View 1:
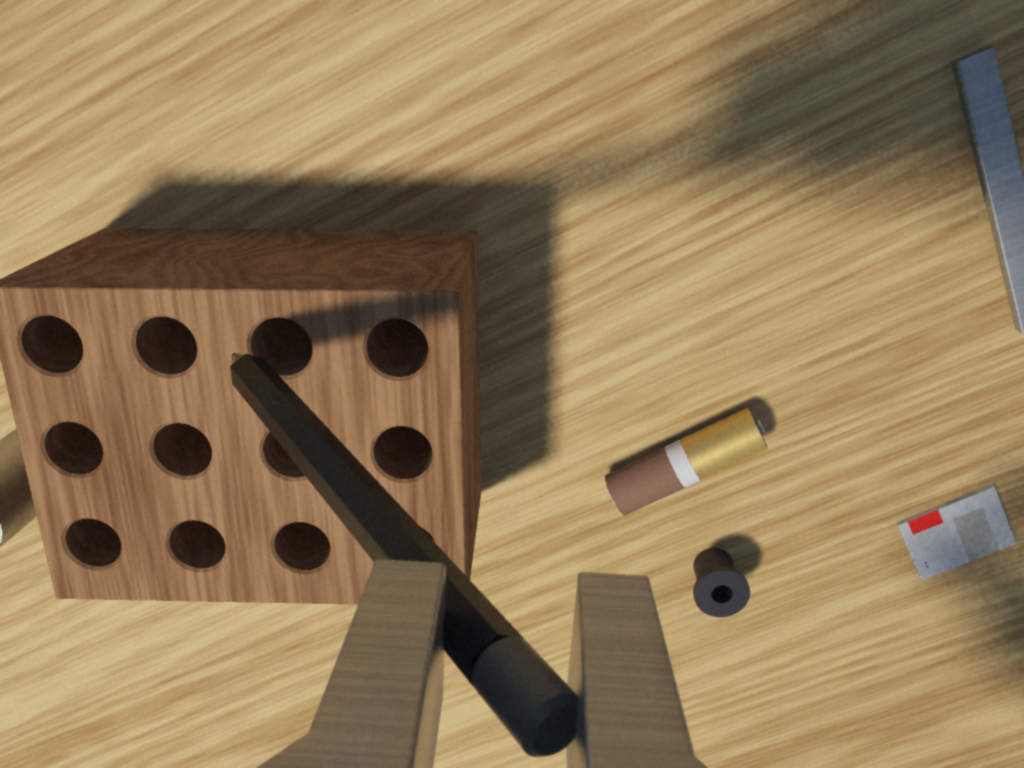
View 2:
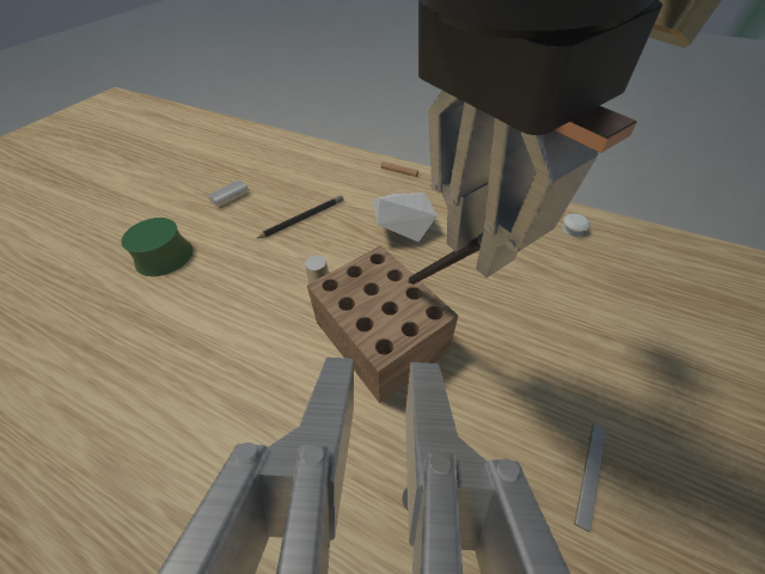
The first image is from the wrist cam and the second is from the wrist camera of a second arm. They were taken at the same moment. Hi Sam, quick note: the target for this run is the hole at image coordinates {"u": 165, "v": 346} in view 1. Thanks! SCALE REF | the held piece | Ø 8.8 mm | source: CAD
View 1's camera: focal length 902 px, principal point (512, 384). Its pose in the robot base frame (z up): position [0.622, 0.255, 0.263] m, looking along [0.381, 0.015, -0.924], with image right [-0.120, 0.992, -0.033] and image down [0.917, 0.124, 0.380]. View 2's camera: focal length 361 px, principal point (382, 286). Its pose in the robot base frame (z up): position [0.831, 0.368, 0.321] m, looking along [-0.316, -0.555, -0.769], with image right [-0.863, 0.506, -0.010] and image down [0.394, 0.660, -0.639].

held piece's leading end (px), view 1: (233, 354)
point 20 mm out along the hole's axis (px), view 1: (129, 378)
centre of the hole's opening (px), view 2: (395, 275)
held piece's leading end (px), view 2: (407, 282)
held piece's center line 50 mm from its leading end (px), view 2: (431, 269)
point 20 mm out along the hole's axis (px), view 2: (395, 260)
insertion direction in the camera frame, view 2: [0.01, 0.64, 0.77]
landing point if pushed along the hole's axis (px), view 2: (407, 286)
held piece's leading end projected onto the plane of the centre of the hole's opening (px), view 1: (241, 346)
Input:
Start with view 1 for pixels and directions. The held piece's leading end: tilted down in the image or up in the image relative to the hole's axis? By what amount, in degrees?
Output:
up, 1.2°
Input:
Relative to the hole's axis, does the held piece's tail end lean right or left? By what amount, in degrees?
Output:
right, 33.0°
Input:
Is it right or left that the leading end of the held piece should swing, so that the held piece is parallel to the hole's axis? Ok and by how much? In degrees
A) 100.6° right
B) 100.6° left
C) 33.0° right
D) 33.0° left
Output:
C
